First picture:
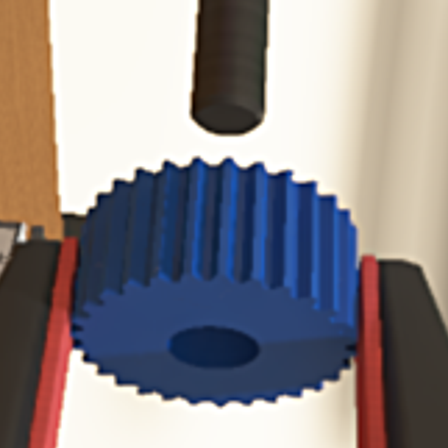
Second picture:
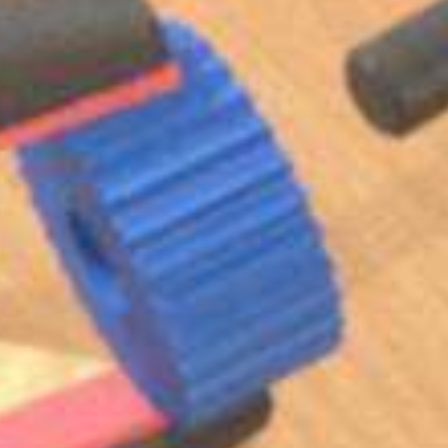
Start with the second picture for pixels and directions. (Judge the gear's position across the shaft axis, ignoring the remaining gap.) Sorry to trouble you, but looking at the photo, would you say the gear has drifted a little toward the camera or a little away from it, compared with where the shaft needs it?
toward
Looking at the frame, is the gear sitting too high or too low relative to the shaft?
Too low
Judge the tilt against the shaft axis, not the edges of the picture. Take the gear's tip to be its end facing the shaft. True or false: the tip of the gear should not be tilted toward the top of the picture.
False
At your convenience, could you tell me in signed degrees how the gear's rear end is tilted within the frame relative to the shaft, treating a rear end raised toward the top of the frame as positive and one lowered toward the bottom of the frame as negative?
+4°
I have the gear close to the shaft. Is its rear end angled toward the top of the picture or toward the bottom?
Top
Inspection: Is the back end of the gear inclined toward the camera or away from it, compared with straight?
The back end is inclined 5° away from the camera.
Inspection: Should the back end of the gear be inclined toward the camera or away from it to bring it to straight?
The back end should be inclined 5° toward the camera.
